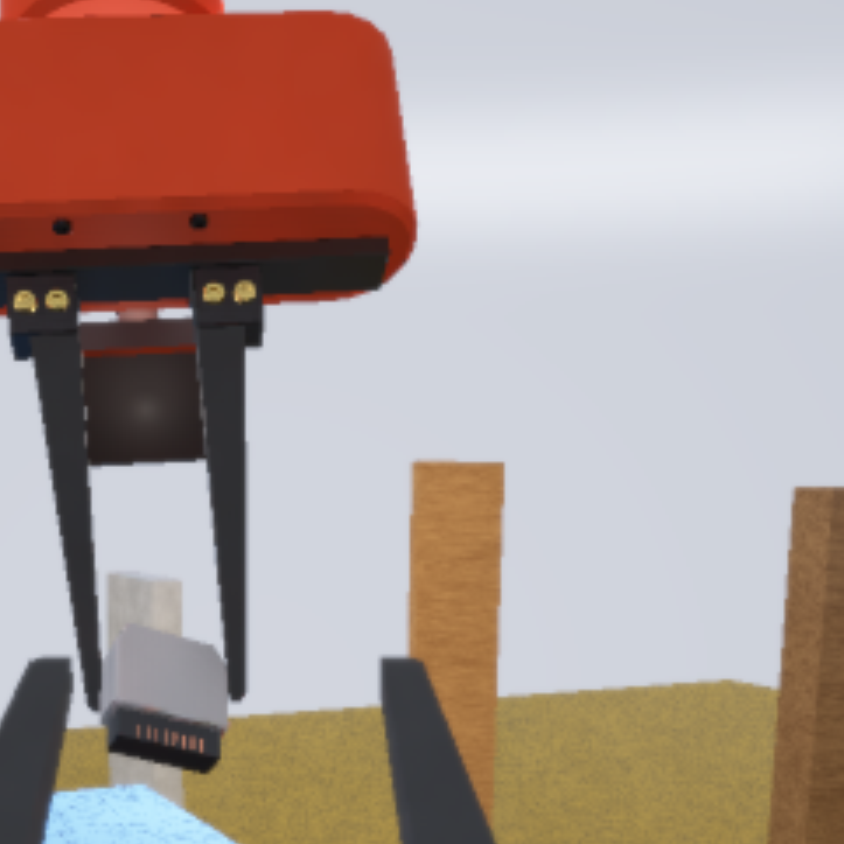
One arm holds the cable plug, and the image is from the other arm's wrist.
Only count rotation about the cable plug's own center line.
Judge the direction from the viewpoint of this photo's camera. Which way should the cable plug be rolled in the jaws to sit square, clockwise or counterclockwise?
Counterclockwise

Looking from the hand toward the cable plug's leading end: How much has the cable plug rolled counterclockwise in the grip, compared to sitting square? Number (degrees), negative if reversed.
24
